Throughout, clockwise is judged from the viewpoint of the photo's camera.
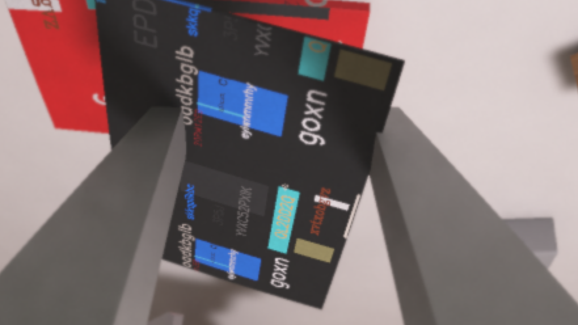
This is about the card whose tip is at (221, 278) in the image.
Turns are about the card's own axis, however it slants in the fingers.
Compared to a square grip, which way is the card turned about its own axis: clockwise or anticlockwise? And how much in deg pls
16 degrees clockwise
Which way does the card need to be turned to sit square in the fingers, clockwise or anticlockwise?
Anticlockwise
